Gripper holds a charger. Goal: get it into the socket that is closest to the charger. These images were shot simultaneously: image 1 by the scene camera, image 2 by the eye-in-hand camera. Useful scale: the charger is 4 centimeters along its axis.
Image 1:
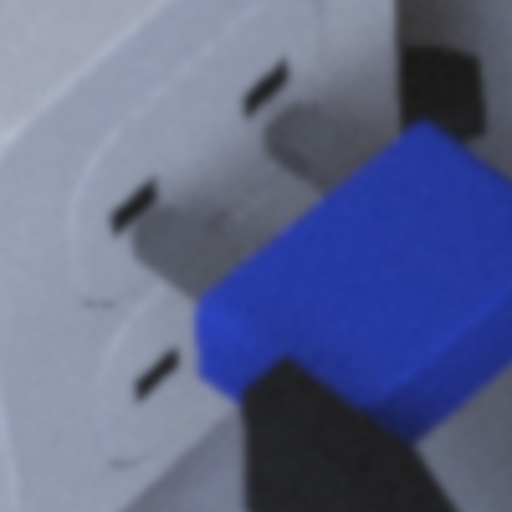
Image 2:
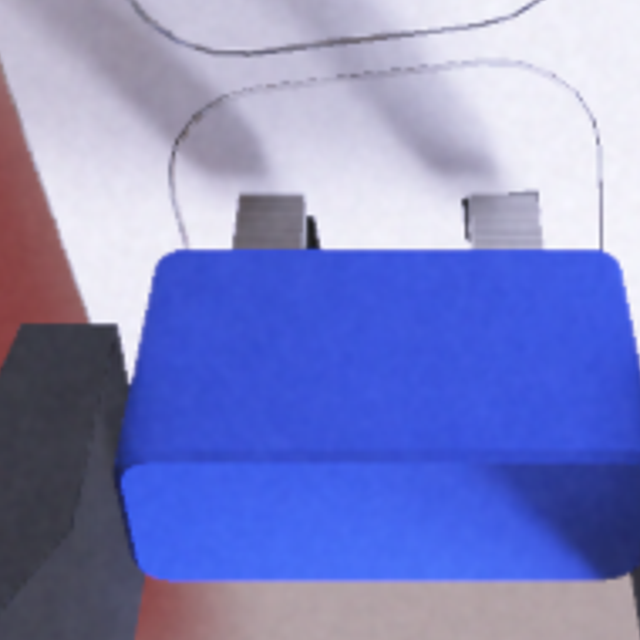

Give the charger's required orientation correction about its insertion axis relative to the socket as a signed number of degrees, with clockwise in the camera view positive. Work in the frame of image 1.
-7.3°
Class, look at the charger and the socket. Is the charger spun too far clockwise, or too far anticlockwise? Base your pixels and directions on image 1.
clockwise
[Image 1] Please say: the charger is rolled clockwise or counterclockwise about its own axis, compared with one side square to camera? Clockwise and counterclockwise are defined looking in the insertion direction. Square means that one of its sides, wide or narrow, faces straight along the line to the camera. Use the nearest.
clockwise
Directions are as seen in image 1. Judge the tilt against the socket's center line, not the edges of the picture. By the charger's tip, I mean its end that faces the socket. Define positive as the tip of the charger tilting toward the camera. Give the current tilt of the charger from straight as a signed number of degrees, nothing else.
-3.1
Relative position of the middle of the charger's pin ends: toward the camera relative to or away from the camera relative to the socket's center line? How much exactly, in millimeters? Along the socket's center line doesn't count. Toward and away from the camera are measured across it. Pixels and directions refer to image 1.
away, 3 mm
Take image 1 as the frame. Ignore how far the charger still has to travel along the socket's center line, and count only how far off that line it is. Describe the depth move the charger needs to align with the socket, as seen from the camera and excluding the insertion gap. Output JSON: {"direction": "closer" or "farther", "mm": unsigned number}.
{"direction": "closer", "mm": 3}
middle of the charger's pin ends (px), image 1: [213, 175]
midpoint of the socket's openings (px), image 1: [200, 147]
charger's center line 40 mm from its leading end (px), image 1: [470, 361]
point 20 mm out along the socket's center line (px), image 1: [327, 247]
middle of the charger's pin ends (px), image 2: [387, 208]
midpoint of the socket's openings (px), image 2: [391, 229]
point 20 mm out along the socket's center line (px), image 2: [392, 353]
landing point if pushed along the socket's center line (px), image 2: [387, 197]
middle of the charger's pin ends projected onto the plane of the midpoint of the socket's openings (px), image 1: [201, 165]
